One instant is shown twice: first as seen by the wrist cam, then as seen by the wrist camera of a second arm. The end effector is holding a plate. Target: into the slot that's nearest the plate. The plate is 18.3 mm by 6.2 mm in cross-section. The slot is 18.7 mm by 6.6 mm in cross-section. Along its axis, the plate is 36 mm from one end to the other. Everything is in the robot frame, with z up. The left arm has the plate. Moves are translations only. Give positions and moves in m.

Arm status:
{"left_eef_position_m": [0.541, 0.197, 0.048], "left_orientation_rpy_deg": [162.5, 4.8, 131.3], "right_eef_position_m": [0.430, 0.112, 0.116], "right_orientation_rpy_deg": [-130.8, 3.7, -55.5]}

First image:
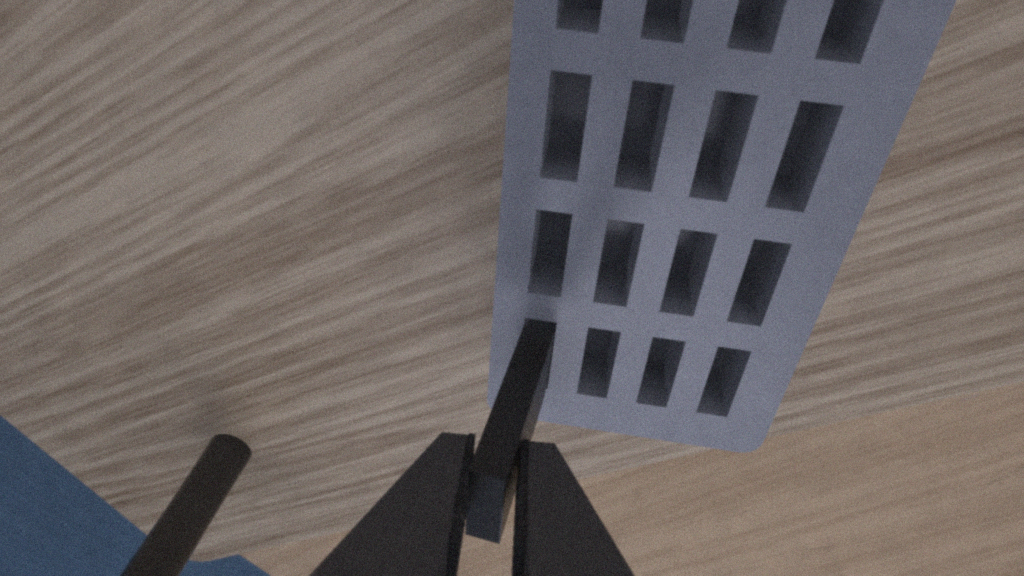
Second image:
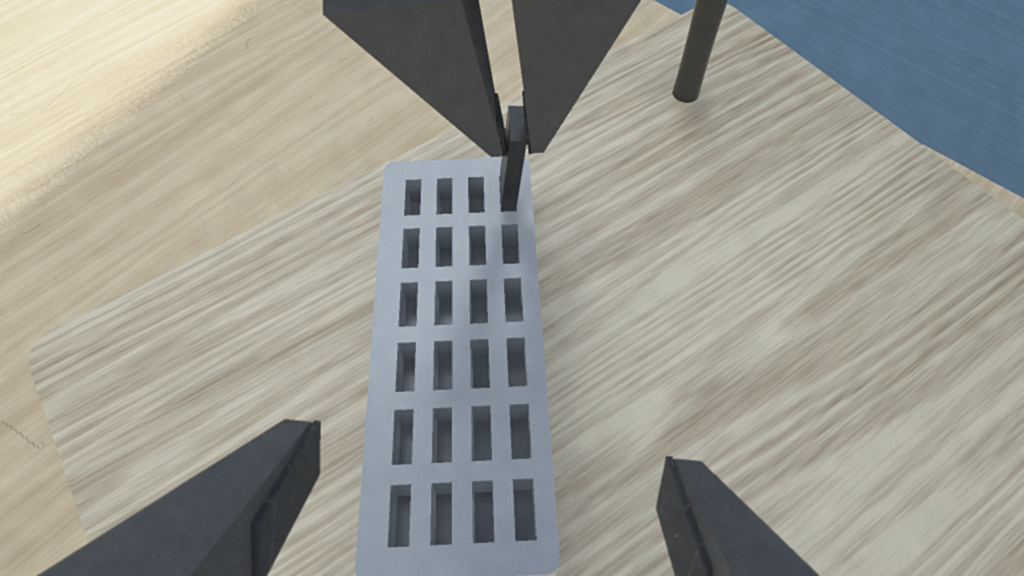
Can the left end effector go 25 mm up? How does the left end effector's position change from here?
[0.000, 0.000, 0.025]

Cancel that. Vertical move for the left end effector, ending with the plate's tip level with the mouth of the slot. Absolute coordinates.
[0.541, 0.197, 0.046]
